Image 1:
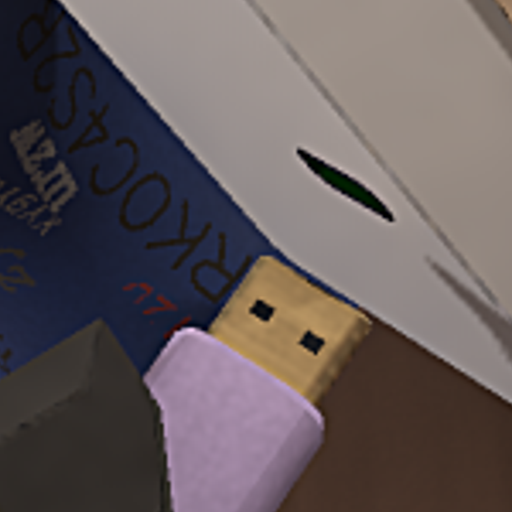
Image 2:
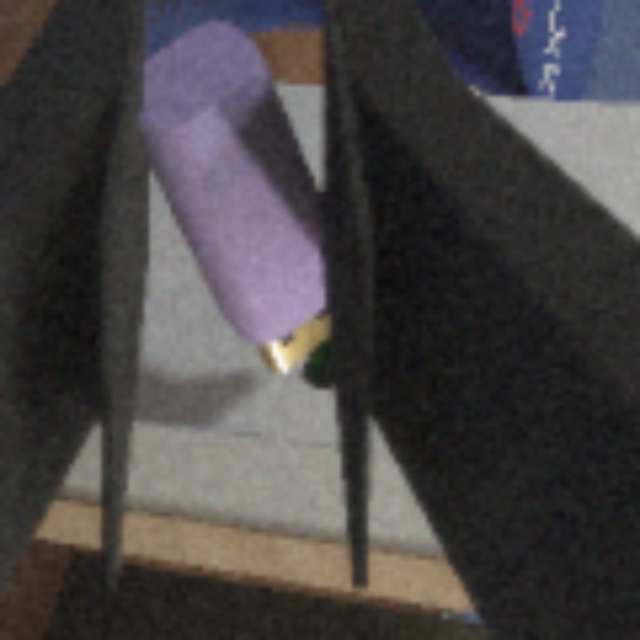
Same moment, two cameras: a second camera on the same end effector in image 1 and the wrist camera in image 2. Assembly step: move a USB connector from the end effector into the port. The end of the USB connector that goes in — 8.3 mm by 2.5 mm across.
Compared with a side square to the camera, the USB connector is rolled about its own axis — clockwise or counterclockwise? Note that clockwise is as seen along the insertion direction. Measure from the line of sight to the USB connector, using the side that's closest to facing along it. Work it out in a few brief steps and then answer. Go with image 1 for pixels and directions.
Across its tip, its midline runs from [262, 255] to [372, 325]
Square to the camera, that would run from [262, 252] to [371, 328]
So it's rolled about 11° counterclockwise
So: Counterclockwise

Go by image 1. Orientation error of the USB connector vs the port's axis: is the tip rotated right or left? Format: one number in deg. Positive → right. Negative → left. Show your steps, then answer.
Tip at [317, 290]
10 mm back along its center line: [226, 419]
If it were straight, that would be at [208, 407]
The difference has a component of 21.4 px right
At about 16.4 px/mm, that's 21.4 / 16.4 = 1.3 mm
Its rear end leans asin(1.3 / 10) = 7° that way, so its tip points left
So: -7

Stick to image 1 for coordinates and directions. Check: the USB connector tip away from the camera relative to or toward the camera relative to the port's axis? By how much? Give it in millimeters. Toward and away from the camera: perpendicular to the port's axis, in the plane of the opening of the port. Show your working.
Image 1: tip at [317, 290], port at [344, 184]
Image 2: tip at [307, 340], port at [335, 345]
Let g be the gap along the axis, d the offset away from image 1's camera, and s the offset to the right in image 1
s ≈ 3.3 mm
In image 1 it looks 6.0 mm out along the axis: 0.98 g + 0.18 d = 6.0
In image 2 it looks 1.0 mm out along the axis: 0.72 g + 0.68 d - 0.13 s = 1.0
Solving: g = 7.1 mm, d = -5.4 mm
So: Toward, 5.4 mm

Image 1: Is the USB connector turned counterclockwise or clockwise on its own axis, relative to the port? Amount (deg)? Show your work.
Across its tip, its midline runs from [262, 255] to [372, 325]
Matched to the port, that would run from [275, 276] to [360, 304]
So it's rolled about 39° clockwise
So: Clockwise, 39°

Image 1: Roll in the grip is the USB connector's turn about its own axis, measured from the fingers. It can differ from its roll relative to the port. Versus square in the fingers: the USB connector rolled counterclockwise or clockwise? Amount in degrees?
Counterclockwise, 33°

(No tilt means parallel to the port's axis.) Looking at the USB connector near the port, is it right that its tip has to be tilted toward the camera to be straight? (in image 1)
Yes

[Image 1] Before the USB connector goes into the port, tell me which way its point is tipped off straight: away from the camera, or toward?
Away

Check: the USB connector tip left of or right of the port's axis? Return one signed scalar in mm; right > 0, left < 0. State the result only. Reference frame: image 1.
+3.3
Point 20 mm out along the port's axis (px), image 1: [135, 409]
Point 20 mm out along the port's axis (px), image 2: [292, 172]
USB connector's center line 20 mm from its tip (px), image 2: [240, 189]
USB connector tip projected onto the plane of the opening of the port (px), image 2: [322, 400]
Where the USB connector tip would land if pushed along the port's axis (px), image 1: [393, 207]

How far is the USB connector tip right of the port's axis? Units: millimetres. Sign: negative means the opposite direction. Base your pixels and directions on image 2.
-2.3
